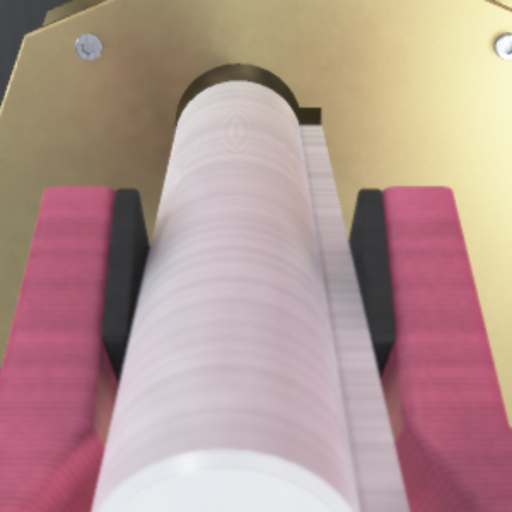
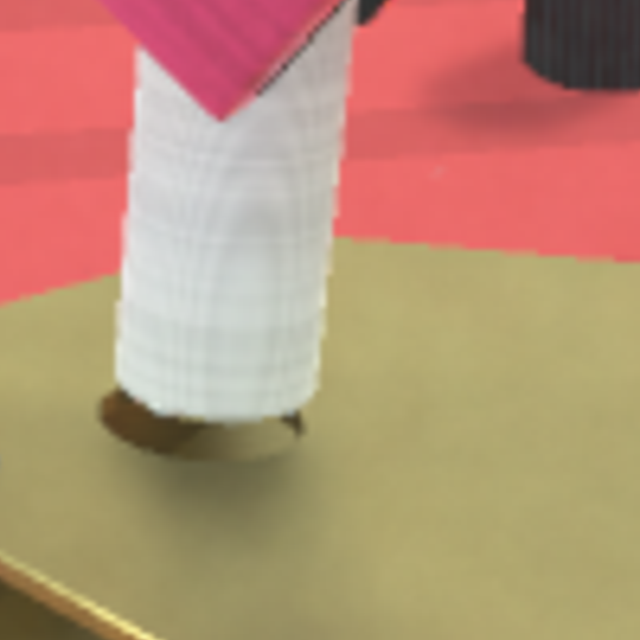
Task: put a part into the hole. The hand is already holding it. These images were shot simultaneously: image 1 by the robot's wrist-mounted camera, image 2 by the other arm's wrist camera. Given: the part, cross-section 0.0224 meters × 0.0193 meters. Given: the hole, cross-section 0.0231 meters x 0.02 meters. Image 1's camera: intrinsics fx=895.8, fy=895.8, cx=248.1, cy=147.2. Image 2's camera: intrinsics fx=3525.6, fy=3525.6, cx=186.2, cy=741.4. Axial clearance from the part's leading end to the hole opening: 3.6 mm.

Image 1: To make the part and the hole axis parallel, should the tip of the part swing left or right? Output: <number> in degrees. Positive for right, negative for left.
0

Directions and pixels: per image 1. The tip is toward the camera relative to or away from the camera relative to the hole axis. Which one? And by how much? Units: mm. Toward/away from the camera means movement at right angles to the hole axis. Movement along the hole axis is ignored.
away, 1 mm

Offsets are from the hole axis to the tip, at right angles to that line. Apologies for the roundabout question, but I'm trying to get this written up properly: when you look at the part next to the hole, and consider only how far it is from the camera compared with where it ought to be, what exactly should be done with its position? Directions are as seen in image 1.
Move it closer to the camera

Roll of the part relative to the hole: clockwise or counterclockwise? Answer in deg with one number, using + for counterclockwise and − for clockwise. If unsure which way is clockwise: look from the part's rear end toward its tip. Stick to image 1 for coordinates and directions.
0

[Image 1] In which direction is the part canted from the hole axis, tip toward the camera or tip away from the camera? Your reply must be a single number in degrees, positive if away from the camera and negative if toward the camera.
0
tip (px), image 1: x=238, y=139
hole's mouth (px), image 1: x=238, y=124
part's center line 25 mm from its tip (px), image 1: x=236, y=207
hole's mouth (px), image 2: x=201, y=418
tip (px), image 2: x=214, y=386
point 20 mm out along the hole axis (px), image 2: x=218, y=222
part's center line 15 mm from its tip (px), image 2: x=228, y=238
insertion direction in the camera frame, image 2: [-0.08, 0.87, 0.48]
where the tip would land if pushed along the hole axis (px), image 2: x=211, y=420
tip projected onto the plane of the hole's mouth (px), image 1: x=238, y=131

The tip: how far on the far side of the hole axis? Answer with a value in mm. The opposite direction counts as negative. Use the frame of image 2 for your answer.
0
